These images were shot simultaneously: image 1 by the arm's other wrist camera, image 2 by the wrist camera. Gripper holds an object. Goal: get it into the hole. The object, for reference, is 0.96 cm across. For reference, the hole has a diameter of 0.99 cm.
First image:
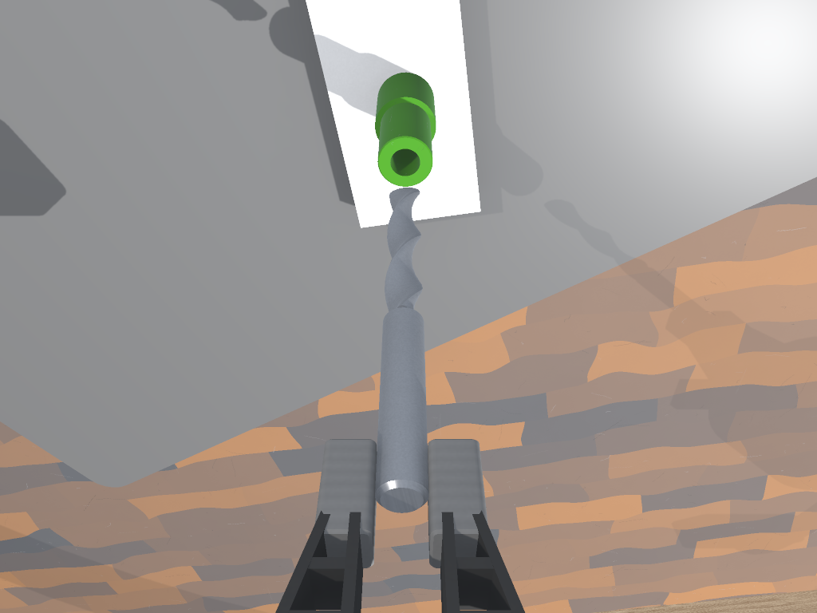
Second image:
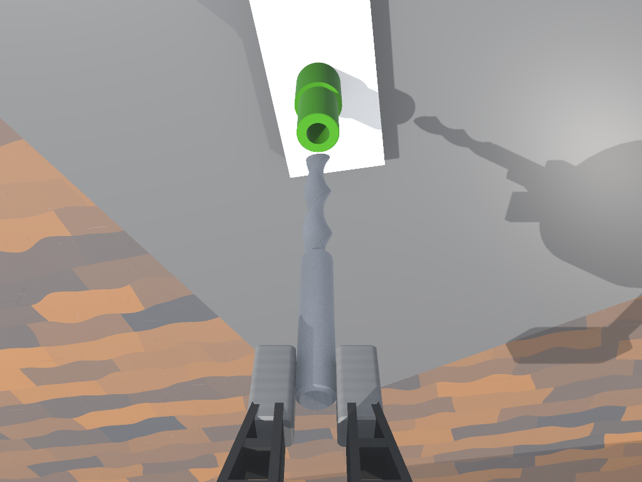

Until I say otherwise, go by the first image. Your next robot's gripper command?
It's lined up and straight, so guide it straight in.
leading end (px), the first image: (404, 193)
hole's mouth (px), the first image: (405, 162)
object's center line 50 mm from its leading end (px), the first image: (403, 295)
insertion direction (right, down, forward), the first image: [0.00, -0.63, 0.77]
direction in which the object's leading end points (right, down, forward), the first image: [0.00, -0.63, 0.77]
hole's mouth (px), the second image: (317, 133)
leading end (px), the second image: (318, 158)
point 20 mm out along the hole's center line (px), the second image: (317, 157)
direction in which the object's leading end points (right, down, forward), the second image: [0.00, -0.63, 0.77]
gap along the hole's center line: 2.1 cm
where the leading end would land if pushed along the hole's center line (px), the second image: (318, 133)
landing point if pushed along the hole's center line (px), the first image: (404, 162)
